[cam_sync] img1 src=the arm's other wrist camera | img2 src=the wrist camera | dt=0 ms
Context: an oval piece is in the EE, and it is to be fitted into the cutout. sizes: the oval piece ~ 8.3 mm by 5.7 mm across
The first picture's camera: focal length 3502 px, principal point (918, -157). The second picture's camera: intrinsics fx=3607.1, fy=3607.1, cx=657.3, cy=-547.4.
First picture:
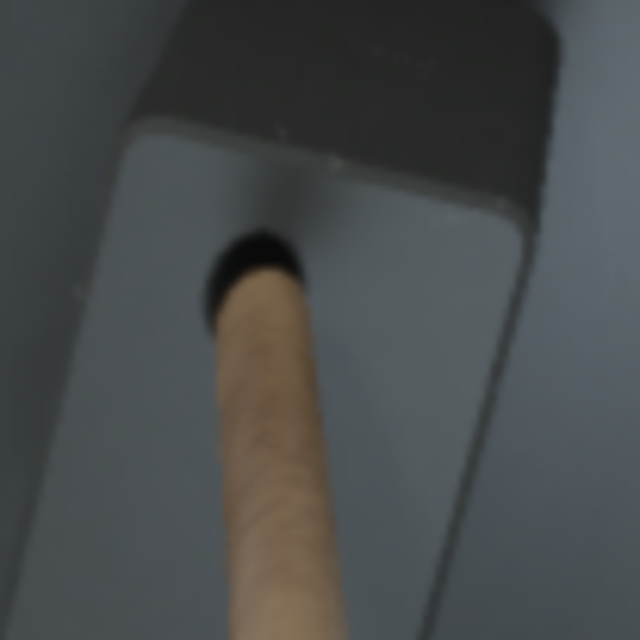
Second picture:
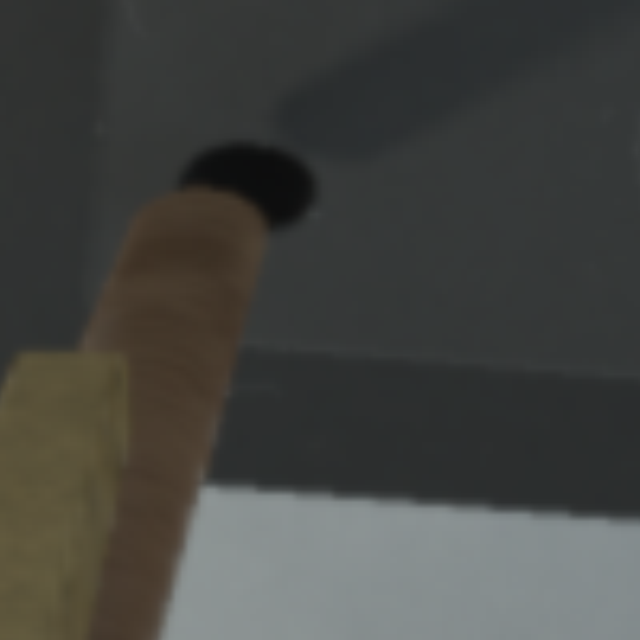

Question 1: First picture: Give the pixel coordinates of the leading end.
(263, 331)
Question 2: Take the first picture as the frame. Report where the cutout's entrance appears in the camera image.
(254, 294)
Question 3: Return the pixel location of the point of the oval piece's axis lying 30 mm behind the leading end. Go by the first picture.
(282, 556)
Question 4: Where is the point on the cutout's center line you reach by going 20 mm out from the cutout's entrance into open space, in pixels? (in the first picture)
(212, 415)
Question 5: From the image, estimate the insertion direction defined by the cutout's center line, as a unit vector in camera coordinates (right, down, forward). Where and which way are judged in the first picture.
[-0.06, -0.23, 0.97]
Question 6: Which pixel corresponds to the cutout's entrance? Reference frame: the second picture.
(249, 189)
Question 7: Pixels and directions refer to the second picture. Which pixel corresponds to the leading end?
(198, 234)
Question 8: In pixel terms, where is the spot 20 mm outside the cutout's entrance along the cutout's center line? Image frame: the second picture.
(219, 321)
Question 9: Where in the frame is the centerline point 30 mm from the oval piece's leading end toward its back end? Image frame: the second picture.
(150, 374)
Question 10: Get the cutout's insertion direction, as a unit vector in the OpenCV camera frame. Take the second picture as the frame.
[-0.03, -0.18, 0.98]
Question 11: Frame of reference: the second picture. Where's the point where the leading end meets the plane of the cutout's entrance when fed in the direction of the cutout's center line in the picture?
(215, 165)
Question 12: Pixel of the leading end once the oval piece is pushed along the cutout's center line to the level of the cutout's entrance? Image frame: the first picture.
(283, 268)
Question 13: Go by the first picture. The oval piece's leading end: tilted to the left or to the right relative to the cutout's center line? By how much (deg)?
left, 9.0°
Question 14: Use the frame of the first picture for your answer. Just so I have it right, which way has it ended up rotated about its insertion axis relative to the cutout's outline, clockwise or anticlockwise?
Anticlockwise
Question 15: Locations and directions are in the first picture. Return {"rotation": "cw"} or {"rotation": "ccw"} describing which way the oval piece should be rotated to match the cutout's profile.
{"rotation": "cw"}
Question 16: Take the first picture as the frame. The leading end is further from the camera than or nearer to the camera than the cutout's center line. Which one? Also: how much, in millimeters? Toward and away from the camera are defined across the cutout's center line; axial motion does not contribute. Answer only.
nearer, 2.3 mm
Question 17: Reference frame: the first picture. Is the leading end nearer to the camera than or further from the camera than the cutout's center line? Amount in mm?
nearer, 2.3 mm
